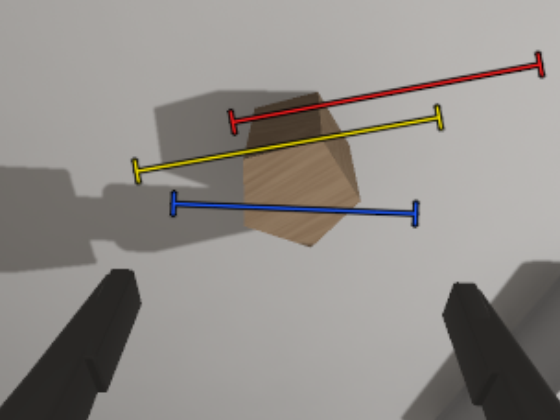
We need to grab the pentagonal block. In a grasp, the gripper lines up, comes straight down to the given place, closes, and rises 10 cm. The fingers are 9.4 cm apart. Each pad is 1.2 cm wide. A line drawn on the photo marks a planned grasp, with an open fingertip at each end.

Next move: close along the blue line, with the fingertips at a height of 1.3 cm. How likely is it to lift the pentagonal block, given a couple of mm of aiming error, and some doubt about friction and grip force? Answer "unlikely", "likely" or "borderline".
unlikely
